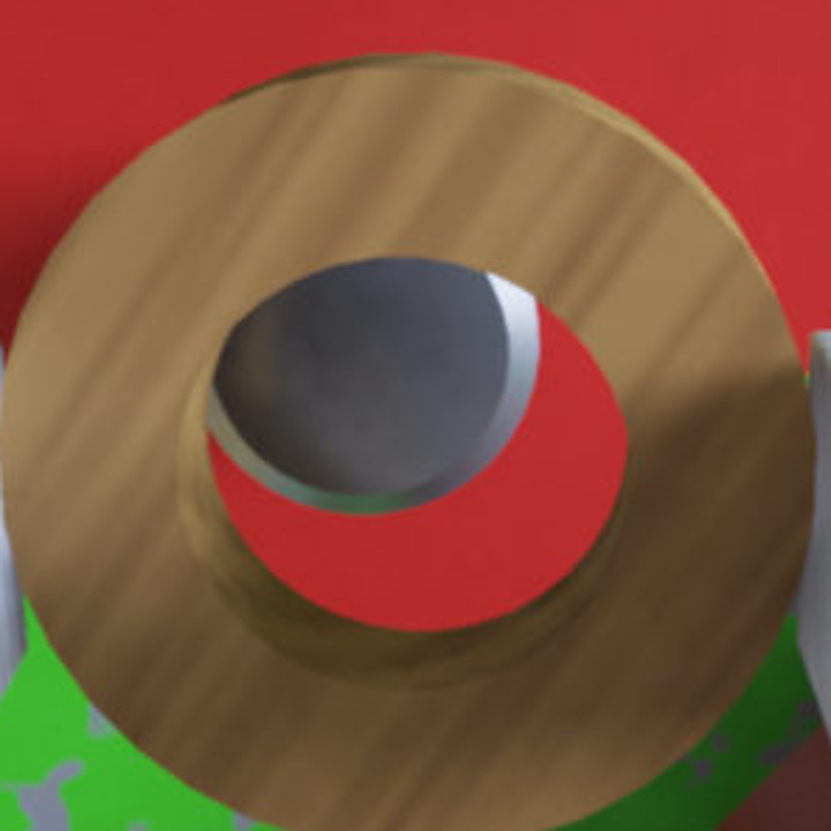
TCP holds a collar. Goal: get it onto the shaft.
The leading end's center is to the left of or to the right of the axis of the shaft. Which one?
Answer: Right
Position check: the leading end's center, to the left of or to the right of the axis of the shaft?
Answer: Right
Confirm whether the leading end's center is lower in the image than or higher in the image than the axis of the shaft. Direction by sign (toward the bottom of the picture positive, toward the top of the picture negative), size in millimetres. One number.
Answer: 2.4
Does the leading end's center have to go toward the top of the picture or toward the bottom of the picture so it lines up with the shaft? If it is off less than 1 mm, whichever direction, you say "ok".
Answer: Up
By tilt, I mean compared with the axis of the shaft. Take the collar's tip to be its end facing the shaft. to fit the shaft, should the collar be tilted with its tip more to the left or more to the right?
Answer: left
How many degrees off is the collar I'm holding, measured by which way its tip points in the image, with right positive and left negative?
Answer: 2.1°
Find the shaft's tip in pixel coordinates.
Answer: (359, 351)
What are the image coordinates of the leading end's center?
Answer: (416, 433)
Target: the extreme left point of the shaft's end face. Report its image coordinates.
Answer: (208, 351)
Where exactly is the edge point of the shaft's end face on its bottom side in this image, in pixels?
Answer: (361, 495)
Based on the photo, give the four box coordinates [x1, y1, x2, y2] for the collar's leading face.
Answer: [43, 52, 797, 779]
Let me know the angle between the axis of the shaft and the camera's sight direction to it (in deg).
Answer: 13.3
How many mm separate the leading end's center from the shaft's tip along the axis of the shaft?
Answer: Can't tell exactly when looking along the axis: about 3 to 14 mm. A side view would settle it.
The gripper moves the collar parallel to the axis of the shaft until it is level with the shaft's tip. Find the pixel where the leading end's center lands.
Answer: (421, 401)
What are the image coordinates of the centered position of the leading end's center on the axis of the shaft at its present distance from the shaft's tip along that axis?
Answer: (349, 380)
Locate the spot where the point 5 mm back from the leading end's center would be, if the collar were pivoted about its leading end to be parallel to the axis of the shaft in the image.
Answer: (411, 464)
